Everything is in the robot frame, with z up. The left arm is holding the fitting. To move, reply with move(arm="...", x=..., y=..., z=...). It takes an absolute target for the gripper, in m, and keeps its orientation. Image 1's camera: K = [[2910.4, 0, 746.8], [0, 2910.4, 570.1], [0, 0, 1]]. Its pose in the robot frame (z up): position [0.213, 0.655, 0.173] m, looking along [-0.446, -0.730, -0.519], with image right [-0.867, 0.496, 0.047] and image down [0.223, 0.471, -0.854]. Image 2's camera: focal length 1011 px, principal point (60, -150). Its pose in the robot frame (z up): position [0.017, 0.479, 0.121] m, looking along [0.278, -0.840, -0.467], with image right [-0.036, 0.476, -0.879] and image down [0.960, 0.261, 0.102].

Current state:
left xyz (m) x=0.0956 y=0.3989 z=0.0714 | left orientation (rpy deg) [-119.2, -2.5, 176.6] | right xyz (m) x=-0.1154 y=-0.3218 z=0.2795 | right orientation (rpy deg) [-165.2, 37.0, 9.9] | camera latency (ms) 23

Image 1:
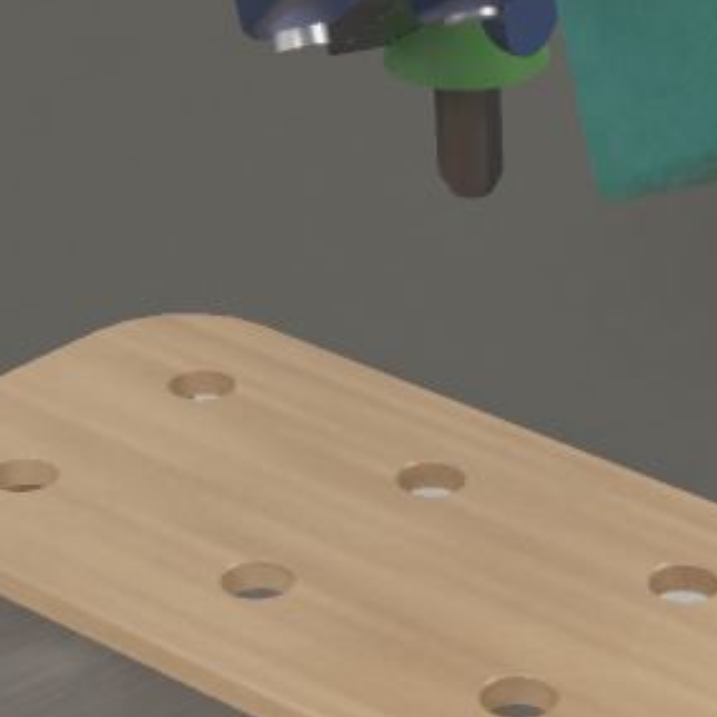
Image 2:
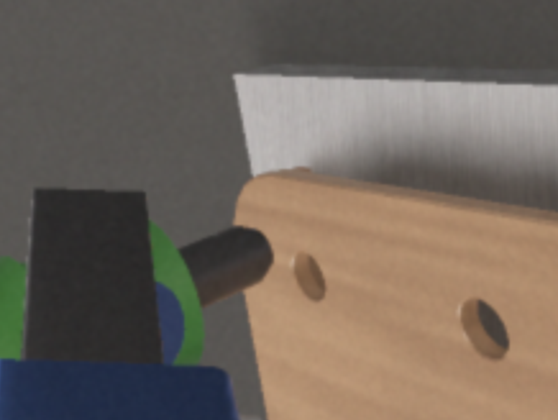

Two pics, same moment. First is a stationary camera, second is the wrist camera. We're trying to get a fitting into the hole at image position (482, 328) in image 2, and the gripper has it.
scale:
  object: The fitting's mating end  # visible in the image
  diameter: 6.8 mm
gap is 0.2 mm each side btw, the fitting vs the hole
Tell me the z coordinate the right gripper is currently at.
0.2795 m

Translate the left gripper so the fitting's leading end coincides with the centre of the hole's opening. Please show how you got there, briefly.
Now at x=0.0956 y=0.3989 z=0.0714
Move by x=0.0108 y=0.0132 z=-0.0250
x: 0.0956 + 0.0108 = 0.1064
y: 0.3989 + 0.0132 = 0.4121
z: 0.0714 - 0.0250 = 0.0464
So: move(arm="left", x=0.1064, y=0.4121, z=0.0464)

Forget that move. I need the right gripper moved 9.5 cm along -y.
move(arm="right", x=-0.1154, y=-0.4168, z=0.2795)
